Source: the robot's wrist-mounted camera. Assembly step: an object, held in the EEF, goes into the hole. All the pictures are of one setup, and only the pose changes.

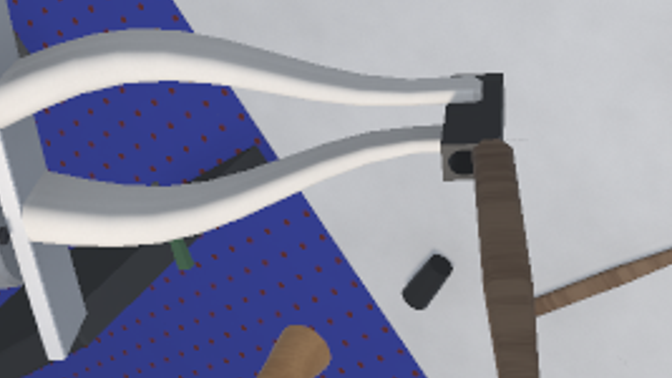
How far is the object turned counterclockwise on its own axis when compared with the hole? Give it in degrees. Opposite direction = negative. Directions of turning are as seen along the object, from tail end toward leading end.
-2

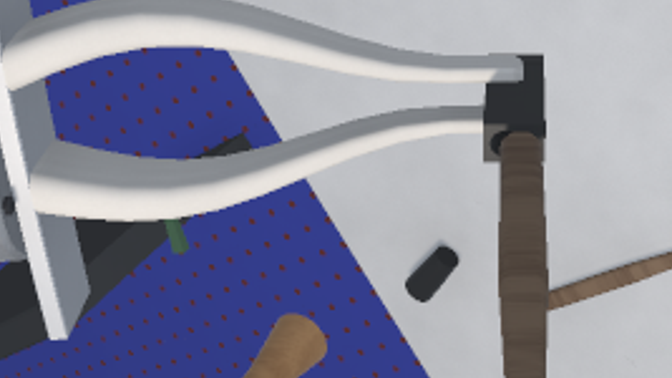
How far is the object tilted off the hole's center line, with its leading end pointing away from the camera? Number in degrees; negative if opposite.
-1
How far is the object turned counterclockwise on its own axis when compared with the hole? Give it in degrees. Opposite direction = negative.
0

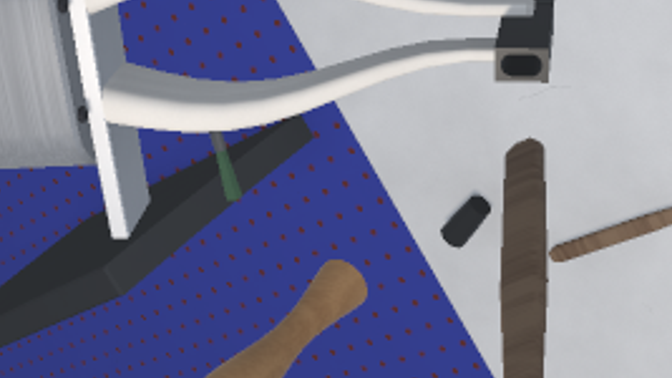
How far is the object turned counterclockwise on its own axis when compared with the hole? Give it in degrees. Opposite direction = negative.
25

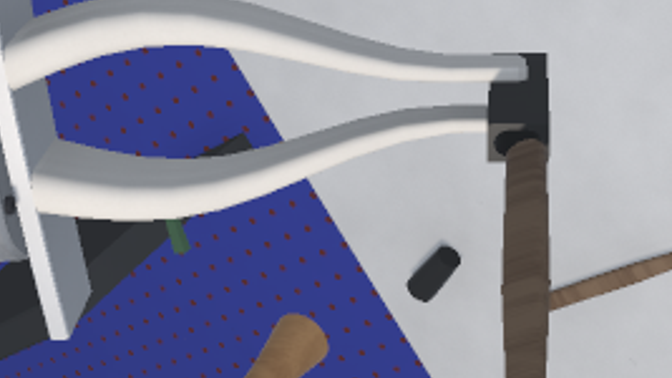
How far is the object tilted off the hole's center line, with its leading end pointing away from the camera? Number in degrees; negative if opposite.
0
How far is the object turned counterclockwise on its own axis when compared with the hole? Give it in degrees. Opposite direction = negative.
19

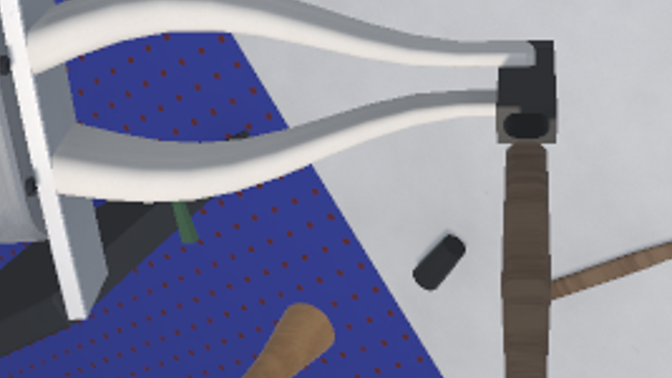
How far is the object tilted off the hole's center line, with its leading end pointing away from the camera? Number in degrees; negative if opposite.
0
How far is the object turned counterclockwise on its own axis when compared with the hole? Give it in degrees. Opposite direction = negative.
0

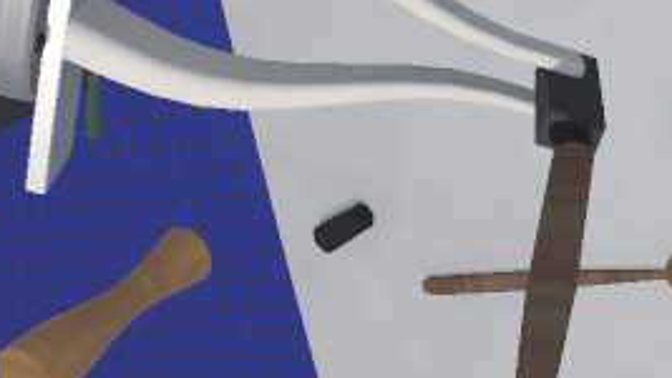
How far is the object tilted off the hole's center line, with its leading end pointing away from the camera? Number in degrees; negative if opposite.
1
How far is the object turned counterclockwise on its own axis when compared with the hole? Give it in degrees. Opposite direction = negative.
19

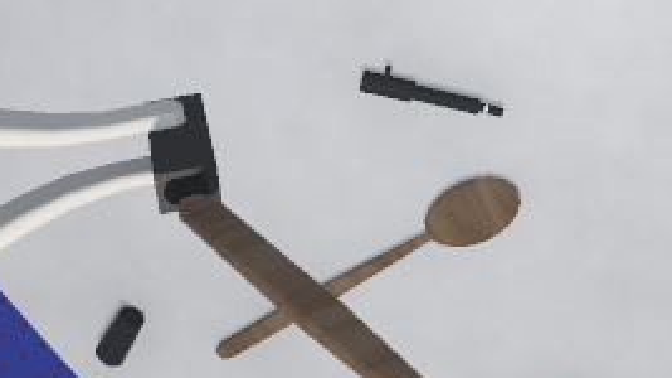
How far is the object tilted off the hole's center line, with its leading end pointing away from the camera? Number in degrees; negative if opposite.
0
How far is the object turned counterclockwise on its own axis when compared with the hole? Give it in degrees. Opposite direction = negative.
0

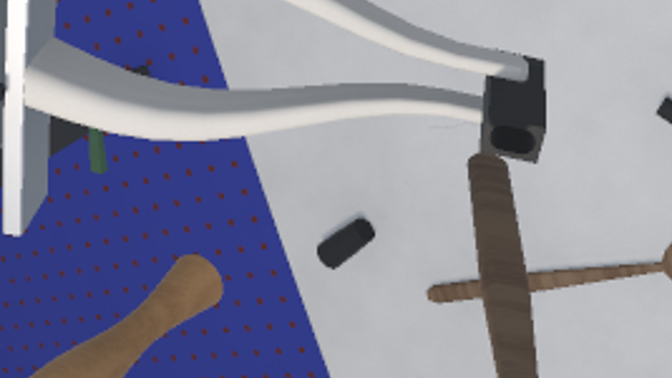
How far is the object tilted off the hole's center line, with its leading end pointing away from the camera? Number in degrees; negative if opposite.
2
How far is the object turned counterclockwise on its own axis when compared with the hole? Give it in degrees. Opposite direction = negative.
-1
